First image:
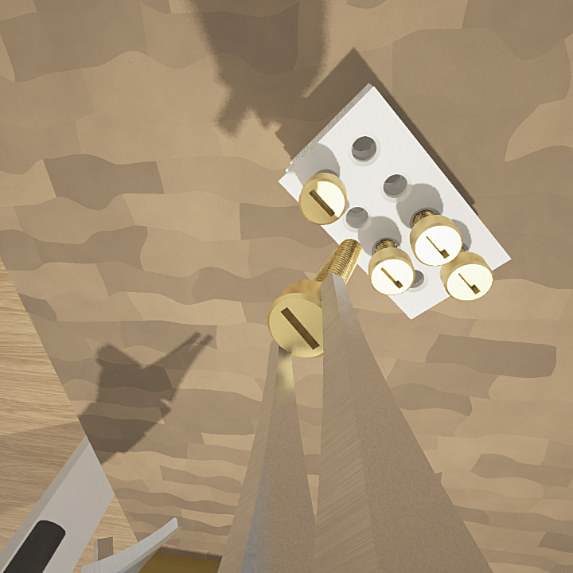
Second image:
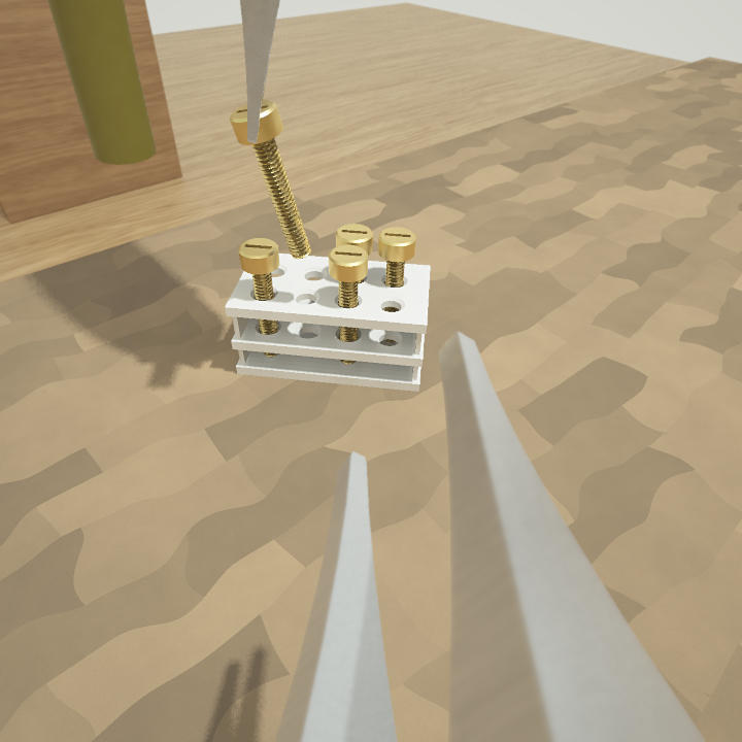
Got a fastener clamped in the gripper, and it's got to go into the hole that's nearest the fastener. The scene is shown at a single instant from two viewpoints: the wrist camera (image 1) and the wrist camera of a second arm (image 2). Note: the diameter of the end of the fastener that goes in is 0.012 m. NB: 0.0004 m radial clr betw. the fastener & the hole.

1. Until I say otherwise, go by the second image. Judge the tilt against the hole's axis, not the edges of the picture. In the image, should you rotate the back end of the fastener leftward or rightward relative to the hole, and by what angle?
Rightward, 13°

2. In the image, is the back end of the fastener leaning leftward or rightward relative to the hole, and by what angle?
Leftward, 13°

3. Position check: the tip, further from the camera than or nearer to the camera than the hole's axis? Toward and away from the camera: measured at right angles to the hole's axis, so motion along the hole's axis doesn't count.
Nearer

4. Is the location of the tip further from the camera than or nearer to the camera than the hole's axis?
Nearer

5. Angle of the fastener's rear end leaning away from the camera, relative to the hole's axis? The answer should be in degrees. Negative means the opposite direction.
-1
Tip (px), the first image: [350, 249]
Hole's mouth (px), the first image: [357, 218]
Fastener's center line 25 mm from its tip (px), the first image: [339, 267]
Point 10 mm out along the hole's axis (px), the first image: [357, 225]
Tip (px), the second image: [301, 253]
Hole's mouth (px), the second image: [306, 296]
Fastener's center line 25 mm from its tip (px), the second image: [288, 214]
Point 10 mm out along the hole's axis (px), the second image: [305, 282]
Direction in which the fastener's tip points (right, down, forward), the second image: [0.20, 0.70, 0.69]
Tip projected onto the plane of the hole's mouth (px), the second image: [304, 301]
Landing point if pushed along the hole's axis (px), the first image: [350, 225]

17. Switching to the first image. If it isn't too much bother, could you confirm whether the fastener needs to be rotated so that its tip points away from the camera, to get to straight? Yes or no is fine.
No

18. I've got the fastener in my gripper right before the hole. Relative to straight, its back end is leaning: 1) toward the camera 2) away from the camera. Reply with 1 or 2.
1

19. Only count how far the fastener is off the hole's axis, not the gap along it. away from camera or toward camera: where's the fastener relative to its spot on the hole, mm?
away from camera, 3.5 mm

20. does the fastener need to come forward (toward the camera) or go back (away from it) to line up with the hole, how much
forward, 3.5 mm

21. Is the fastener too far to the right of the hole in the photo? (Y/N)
N

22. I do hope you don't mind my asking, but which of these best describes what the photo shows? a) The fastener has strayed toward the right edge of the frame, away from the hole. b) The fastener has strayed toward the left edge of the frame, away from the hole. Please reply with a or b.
b
